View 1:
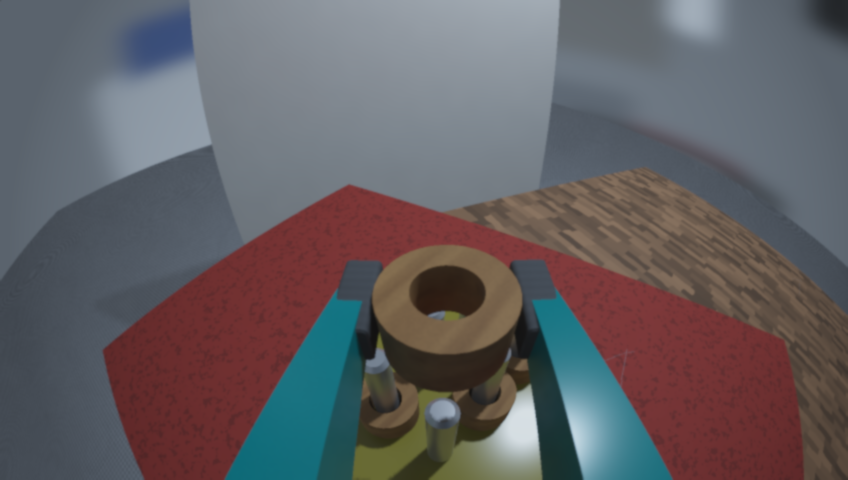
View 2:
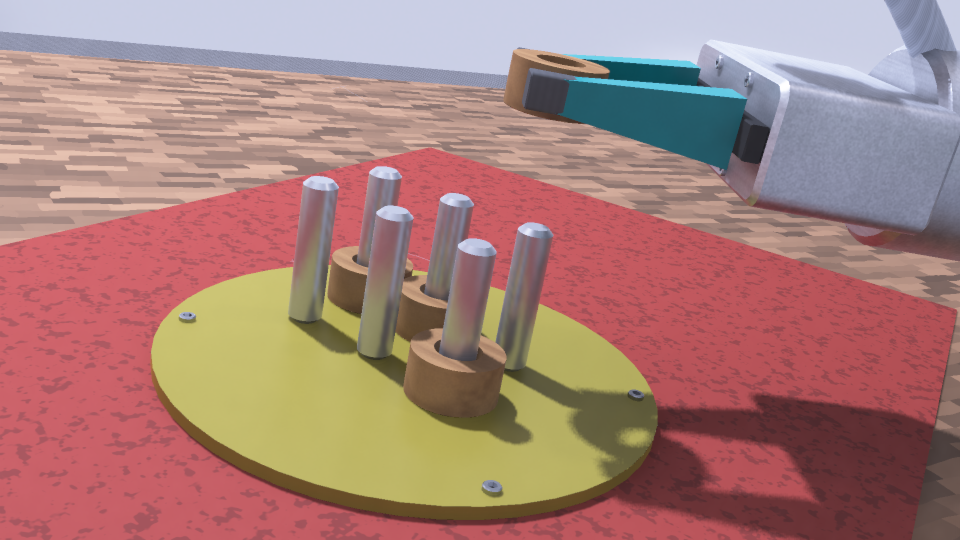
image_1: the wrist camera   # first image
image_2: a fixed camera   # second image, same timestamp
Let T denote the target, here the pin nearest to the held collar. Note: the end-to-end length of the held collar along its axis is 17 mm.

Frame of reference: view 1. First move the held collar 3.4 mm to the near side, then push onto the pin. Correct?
Yes. It's already straight, so go ahead.
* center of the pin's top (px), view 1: (442, 411)
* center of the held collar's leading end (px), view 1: (446, 335)
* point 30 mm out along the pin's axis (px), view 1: (444, 370)
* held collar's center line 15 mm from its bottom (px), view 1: (447, 296)
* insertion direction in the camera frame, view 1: [0.00, 0.81, 0.59]
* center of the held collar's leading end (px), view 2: (550, 110)
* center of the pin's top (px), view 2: (536, 226)
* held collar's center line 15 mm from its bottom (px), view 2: (560, 66)
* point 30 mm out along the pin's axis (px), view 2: (553, 145)
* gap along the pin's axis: 41.7 mm
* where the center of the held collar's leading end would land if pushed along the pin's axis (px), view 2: (527, 225)
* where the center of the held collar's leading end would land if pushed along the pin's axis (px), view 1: (442, 402)
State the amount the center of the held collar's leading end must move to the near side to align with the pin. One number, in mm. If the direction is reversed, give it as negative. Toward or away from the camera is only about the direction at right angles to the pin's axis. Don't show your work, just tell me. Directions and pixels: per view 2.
-0.4
